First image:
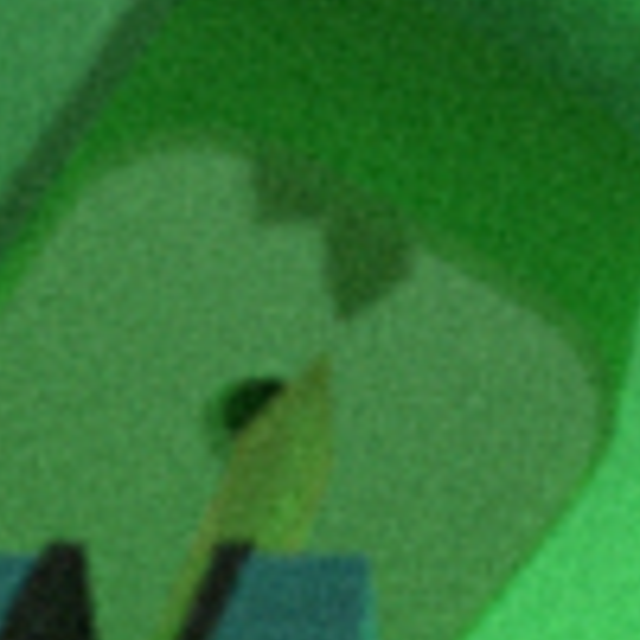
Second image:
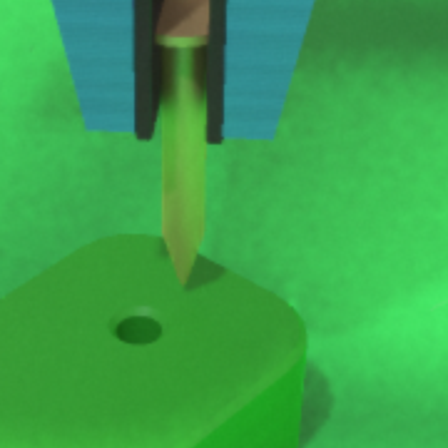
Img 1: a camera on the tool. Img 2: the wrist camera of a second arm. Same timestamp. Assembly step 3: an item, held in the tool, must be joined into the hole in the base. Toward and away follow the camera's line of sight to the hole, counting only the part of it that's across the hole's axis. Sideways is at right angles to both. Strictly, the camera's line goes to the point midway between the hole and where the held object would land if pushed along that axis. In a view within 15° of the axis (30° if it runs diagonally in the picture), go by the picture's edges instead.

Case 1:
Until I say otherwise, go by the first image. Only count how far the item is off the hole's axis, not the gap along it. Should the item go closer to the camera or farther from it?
Farther
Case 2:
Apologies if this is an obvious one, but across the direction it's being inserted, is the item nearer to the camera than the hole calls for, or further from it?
nearer
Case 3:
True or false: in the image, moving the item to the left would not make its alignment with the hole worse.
True
